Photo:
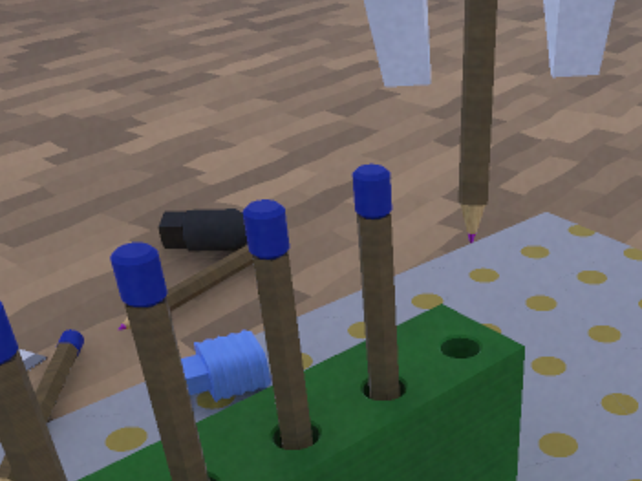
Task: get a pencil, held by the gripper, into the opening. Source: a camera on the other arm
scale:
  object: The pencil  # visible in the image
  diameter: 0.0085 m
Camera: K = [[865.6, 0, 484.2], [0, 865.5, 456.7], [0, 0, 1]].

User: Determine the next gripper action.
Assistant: Swing the pencil's top 14° to the near side, pivoting on its bottom. Move the pencil 2.8 mm left and 18.8 mm to the near side. Then push it straight in.
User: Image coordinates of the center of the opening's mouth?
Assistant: (460, 346)
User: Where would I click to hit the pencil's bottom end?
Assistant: (471, 242)
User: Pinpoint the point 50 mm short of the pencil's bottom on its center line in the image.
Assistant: (479, 49)
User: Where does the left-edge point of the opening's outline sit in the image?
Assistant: (440, 345)
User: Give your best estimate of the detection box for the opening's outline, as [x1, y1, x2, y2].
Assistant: [440, 335, 480, 357]
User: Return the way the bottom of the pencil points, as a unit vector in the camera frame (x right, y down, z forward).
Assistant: [-0.05, 0.90, 0.43]
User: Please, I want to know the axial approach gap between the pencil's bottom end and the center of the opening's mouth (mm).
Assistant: 22.9 mm
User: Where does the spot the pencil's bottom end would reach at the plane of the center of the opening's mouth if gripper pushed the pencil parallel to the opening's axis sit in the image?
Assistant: (470, 313)
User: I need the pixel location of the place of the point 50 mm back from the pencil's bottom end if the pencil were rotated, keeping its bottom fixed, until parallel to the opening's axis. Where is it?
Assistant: (474, 55)
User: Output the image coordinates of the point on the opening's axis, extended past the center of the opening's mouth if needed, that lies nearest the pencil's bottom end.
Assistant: (460, 273)
